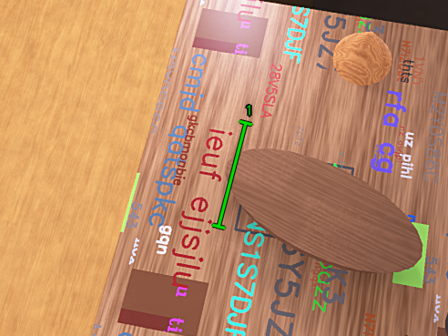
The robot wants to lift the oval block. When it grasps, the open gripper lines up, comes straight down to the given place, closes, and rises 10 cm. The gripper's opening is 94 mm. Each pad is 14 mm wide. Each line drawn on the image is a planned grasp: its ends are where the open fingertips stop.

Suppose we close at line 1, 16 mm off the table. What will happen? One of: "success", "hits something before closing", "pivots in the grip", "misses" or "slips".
slips
